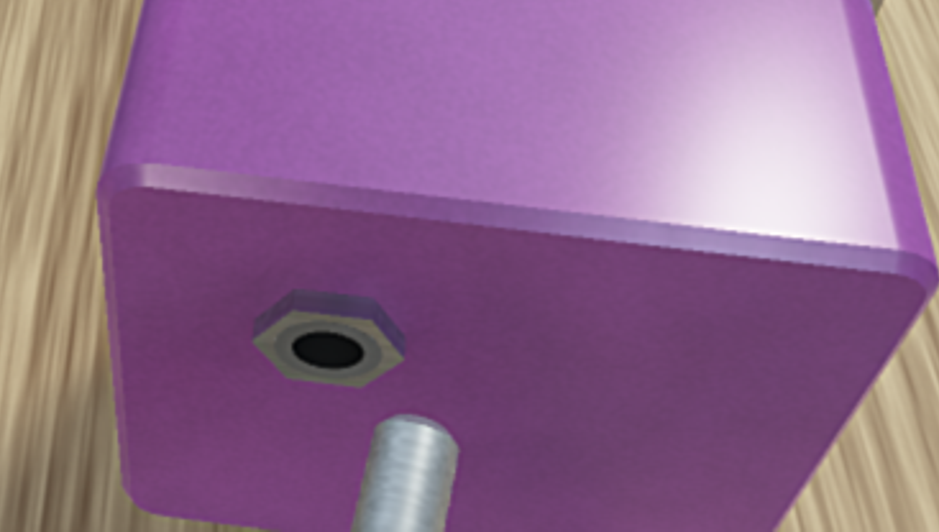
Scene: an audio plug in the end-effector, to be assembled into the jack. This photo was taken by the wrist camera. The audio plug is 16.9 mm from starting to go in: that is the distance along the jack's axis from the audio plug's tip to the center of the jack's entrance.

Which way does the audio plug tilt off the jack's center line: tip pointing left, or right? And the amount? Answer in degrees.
Right, 9°
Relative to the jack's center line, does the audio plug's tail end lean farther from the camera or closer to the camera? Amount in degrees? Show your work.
If it were straight, the audio plug would be seen about 63° from end-on
It's seen about 68° from end-on
Its tail end leans 68 - 63 = 5° farther from the camera, so its tip points closer to the camera
Final answer: Farther, 5°
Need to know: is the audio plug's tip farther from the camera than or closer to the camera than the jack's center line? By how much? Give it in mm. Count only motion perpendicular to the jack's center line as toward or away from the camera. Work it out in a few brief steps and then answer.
Tip at [418, 428], jack at [327, 350]
Gap along the axis ≈ 16.9 mm
Pushed straight in, it lands at [427, 235]
Its miss has a component of 123.0 px closer to the camera
Scale that way ≈ 6.16 px/mm
Offset = 123.0 / 6.16 = 20.0 mm
Final answer: Closer, 20.0 mm
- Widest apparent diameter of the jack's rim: 73 px
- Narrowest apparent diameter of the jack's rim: 37 px
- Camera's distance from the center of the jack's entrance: 13.8 cm
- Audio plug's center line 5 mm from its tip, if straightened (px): [415, 494]
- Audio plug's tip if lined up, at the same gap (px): [310, 531]
